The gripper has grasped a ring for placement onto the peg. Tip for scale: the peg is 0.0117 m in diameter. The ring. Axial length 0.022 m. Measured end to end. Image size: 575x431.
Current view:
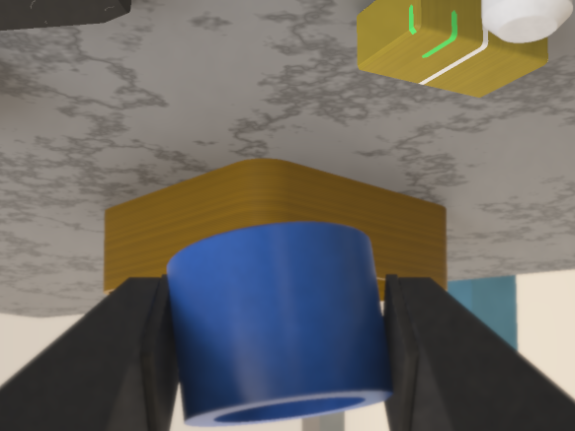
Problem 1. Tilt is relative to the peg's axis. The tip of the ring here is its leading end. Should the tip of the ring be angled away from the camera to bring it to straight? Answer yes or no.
no
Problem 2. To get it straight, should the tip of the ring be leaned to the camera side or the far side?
Lean it 5° to the camera side.
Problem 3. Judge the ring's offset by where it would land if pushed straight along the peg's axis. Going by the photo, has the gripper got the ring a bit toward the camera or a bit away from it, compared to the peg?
A bit away from the camera, 3 mm.
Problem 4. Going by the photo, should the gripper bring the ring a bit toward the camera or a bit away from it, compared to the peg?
A bit toward the camera, 3 mm.
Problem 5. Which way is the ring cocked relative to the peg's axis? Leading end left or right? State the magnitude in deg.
Left, 8°
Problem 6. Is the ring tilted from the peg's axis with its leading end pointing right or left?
Left
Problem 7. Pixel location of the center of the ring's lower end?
[268, 257]
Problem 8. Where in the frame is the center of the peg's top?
[527, 29]
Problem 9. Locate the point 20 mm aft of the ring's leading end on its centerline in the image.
[287, 396]
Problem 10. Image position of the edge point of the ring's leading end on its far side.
[284, 281]
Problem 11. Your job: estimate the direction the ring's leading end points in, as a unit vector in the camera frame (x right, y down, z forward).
[-0.13, -0.97, 0.18]
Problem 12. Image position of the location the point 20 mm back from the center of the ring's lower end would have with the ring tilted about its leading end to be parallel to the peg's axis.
[268, 399]
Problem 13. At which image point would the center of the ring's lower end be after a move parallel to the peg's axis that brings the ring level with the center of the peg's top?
[269, 55]
